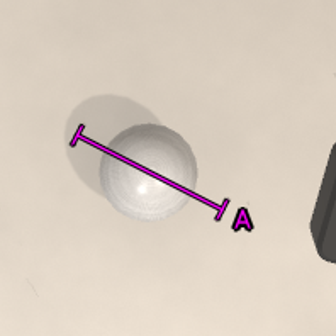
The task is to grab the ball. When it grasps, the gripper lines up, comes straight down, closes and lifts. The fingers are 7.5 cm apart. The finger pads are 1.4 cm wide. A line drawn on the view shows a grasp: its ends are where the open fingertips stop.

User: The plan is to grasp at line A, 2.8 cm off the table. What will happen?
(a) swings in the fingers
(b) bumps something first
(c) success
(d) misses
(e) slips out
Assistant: c
